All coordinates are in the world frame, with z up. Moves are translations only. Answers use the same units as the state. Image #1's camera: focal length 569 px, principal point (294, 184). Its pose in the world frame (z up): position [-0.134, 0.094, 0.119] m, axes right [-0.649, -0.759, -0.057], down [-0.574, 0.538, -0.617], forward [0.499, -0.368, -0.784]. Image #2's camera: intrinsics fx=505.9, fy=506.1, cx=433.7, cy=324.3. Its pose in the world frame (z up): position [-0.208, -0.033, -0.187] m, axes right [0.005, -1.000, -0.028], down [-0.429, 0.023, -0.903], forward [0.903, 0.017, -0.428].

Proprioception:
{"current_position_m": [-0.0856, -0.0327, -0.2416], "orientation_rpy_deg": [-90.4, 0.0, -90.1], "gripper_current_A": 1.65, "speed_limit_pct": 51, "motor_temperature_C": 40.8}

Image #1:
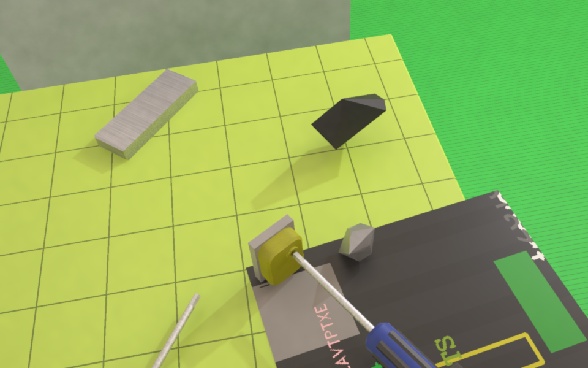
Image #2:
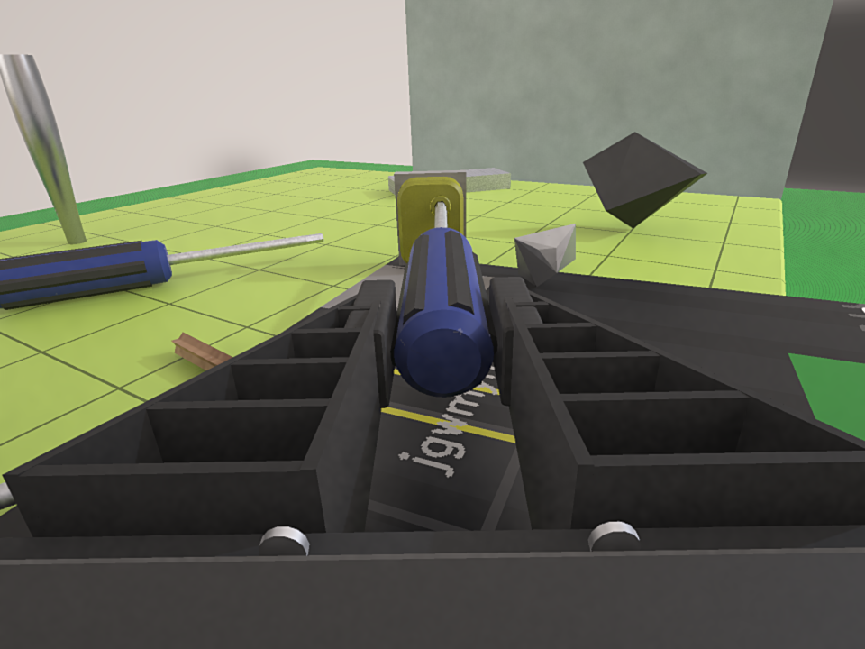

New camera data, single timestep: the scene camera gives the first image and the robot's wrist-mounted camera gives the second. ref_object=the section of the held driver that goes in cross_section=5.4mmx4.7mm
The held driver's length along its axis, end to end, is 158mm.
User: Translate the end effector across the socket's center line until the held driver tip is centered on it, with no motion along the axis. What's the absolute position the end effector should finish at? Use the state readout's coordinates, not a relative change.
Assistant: [-0.0856, -0.0325, -0.2418]
